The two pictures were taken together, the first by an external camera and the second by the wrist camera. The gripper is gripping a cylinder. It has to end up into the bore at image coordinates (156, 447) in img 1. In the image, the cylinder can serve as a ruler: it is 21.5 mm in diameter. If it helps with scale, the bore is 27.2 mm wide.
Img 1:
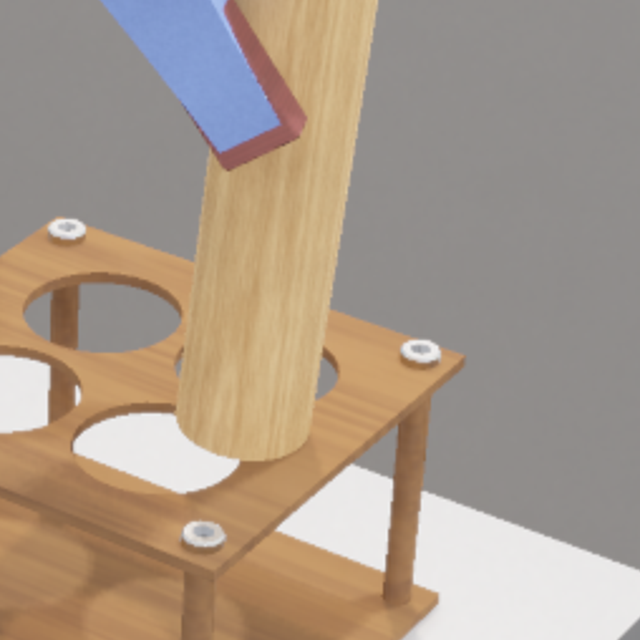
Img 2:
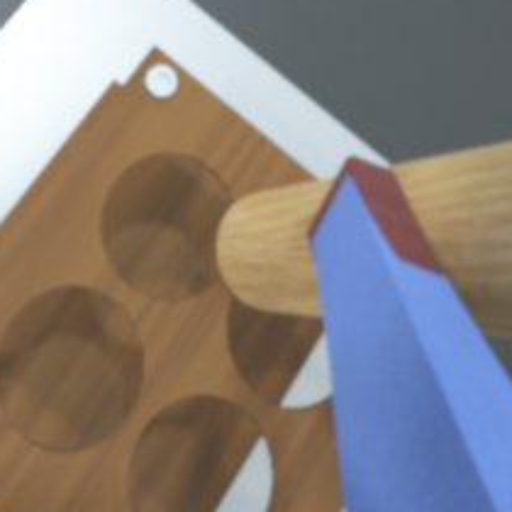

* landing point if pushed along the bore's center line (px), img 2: [266, 250]
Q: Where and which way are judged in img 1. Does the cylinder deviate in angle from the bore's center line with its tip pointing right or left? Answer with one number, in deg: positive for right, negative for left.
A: -4
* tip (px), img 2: [269, 250]
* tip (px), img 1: [242, 421]
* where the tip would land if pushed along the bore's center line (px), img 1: [242, 429]
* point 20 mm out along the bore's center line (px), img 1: [161, 339]
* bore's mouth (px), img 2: [295, 329]
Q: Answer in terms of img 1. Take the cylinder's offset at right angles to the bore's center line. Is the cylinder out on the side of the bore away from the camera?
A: Yes
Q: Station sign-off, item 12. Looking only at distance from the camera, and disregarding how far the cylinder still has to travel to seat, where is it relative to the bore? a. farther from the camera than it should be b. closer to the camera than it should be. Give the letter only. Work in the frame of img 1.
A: a
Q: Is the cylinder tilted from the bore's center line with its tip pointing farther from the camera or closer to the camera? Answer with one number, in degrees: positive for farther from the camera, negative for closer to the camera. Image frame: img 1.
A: 3
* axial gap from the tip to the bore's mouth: 1.6 mm
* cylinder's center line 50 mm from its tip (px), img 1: [280, 154]
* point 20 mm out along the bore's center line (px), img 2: [338, 344]
